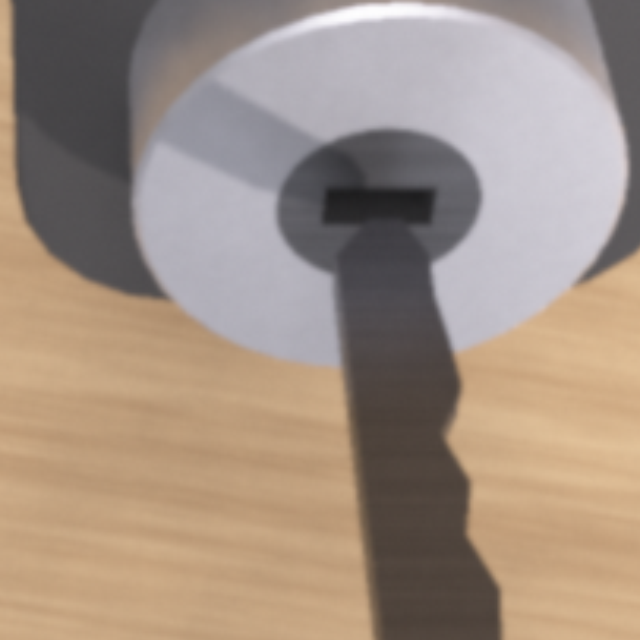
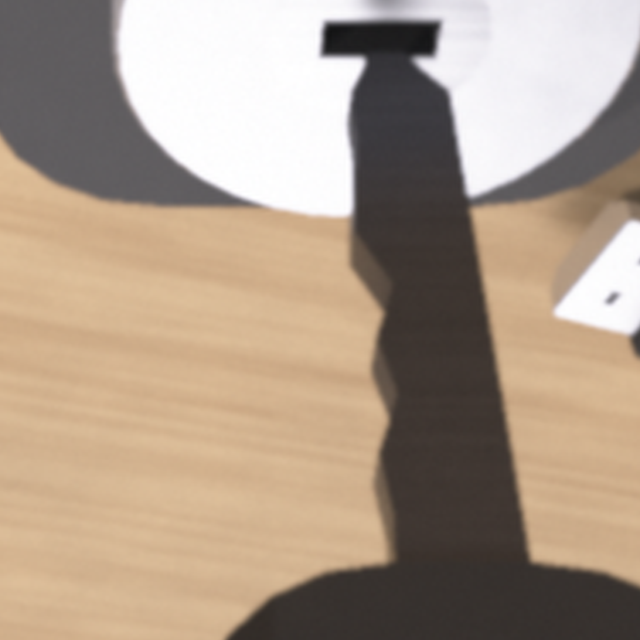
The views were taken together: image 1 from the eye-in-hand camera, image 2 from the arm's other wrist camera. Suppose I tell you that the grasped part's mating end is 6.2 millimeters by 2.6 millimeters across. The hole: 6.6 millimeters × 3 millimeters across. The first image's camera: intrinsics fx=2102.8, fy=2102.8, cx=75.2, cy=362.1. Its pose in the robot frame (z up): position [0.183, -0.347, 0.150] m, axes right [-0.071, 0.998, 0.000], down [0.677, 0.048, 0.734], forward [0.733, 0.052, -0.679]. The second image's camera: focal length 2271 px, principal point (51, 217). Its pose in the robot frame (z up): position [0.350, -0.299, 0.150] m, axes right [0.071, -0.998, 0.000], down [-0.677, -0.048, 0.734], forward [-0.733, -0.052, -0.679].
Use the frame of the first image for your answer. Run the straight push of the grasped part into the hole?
Yes. It's lined up and straight, so slide it straight in.
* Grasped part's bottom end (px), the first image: (382, 234)
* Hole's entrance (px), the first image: (378, 206)
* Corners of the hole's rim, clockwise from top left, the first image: (325, 187), (437, 187), (431, 224), (320, 224)
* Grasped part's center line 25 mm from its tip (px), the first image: (431, 576)
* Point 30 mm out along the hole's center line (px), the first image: (437, 618)
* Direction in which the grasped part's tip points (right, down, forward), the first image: [0.00, -0.73, 0.68]
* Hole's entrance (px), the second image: (379, 38)
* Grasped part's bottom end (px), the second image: (384, 69)
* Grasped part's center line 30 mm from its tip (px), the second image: (450, 528)
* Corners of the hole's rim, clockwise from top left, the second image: (321, 18), (443, 18), (436, 58), (317, 58)
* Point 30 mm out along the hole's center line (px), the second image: (444, 484)
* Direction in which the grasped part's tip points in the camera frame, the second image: [0.00, -0.73, 0.68]
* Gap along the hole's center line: 2.4 mm
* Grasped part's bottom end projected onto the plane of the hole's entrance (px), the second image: (379, 38)
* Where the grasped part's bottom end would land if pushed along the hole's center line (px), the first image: (378, 206)

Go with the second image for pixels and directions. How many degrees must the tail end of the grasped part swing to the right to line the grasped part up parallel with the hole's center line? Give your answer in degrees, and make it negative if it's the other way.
0

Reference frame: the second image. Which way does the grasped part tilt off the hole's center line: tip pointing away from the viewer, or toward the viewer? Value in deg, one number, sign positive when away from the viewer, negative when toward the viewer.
0

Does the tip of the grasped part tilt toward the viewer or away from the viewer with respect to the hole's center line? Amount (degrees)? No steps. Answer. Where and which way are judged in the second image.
0°
